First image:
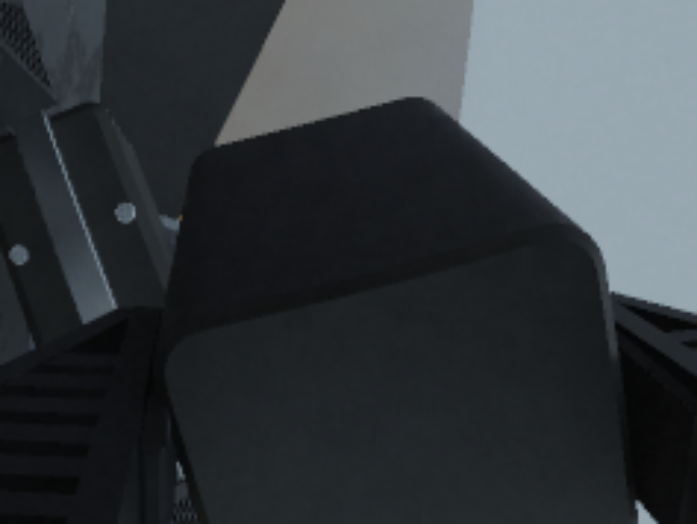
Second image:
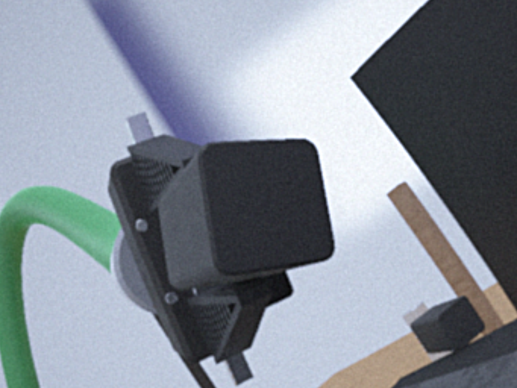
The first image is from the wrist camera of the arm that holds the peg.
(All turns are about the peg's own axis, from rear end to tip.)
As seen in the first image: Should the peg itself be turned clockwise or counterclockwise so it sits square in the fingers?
clockwise
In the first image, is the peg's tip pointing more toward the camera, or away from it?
away
